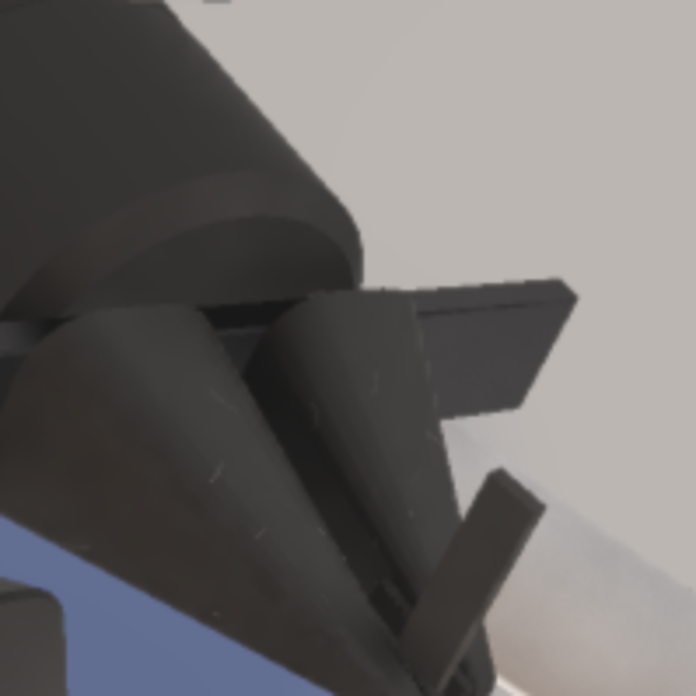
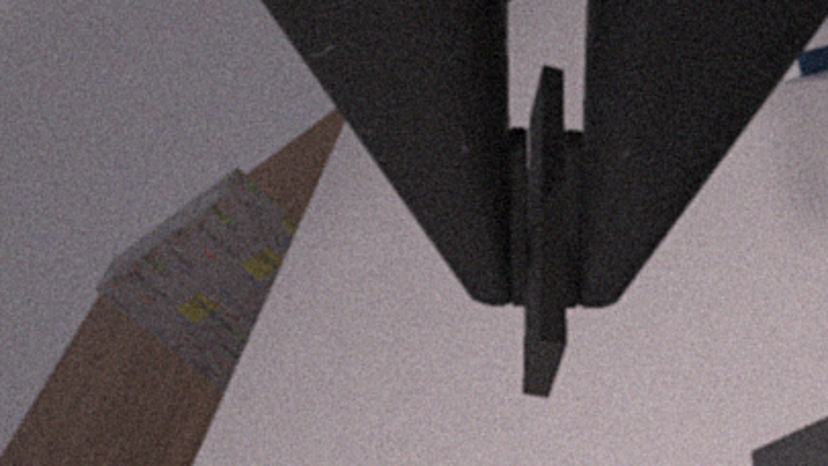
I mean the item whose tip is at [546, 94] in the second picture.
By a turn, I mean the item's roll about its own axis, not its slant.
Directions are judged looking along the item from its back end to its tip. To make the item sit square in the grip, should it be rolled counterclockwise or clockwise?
counterclockwise
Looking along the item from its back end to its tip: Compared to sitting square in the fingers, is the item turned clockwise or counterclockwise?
clockwise
